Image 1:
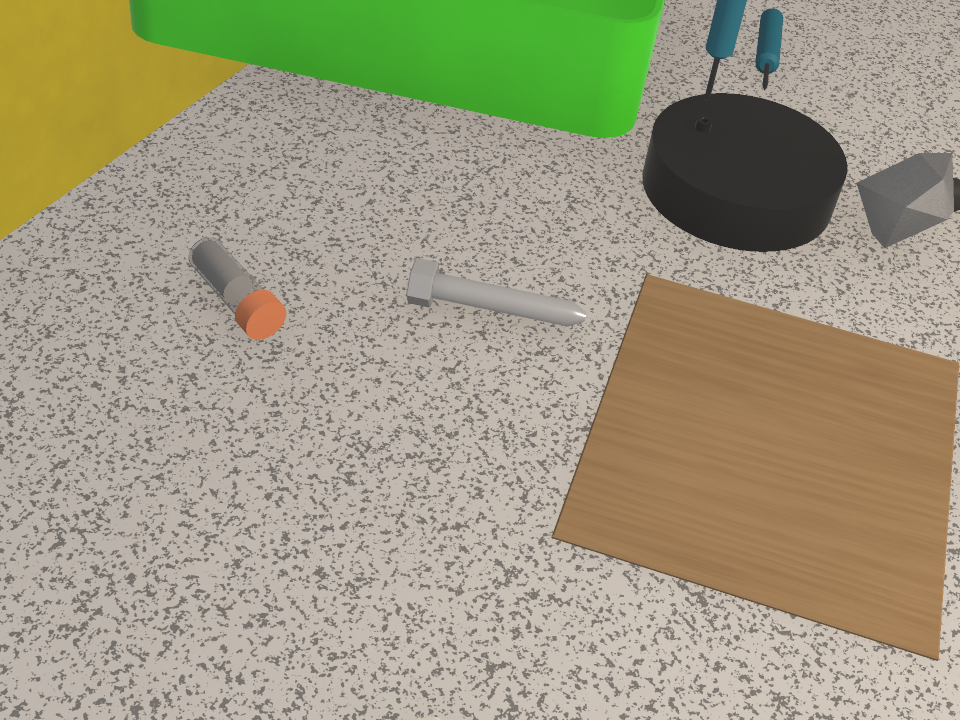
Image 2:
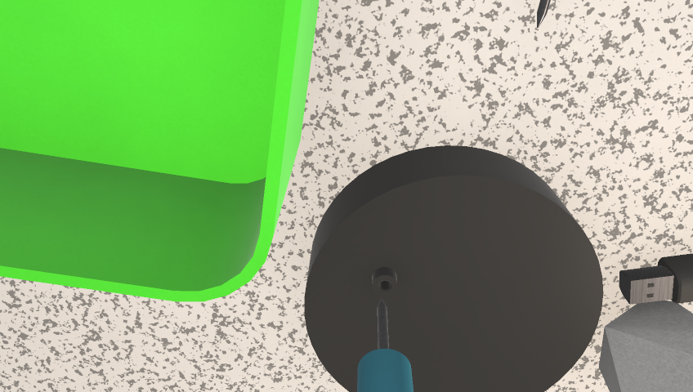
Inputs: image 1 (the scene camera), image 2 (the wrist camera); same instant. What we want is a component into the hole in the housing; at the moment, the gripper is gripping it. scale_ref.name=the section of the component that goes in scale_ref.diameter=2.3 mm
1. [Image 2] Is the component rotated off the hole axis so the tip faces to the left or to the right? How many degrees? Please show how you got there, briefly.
Tip at (381, 299)
20 mm back along its center line: (383, 356)
If it were straight, that would be at (385, 355)
The difference has a component of 1.4 px to the left
At about 4.81 px/mm, that's 1.4 / 4.81 = 0.3 mm
Its back end leans asin(0.3 / 20) = 1° that way, so its tip points to the right
Final answer: right, 1 deg
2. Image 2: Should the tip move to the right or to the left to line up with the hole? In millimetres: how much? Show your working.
Tip at (381, 299), hole at (385, 285)
Gap along the axis ≈ 7.7 mm
Pushed straight in, it lands at (380, 281)
Its miss has a component of 4.1 px to the left
Scale that way ≈ 3.97 px/mm
Offset = 4.1 / 3.97 = 1.0 mm
Final answer: right, 1.0 mm
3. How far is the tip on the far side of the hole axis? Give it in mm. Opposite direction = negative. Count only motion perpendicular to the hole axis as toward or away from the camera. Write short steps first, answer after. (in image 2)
Image 2: tip at (381, 299), hole at (385, 285)
Image 1: tip at (706, 101), hole at (704, 120)
Let g be the gap along the axis, d the offset away from image 2's camera, and s the offset to the right in image 2
s ≈ -1.0 mm
In image 2 it looks 3.1 mm out along the axis: 0.55 g + 0.83 d + 0.01 s = 3.1
In image 1 it looks 7.0 mm out along the axis: 0.85 g - 0.51 d + 0.15 s = 7.0
Solving: g = 7.6 mm, d = -1.3 mm
Final answer: -1.3
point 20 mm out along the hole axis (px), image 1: (716, 77)
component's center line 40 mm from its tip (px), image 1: (728, 12)
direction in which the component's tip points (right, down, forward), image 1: [-0.09, 0.70, 0.71]
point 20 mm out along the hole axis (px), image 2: (388, 336)
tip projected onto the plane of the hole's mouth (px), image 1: (701, 118)
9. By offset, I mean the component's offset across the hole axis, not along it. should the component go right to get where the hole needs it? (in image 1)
yes
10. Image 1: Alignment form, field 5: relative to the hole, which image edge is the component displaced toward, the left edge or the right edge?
Left edge
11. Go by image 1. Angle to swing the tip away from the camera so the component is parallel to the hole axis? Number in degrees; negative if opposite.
-1
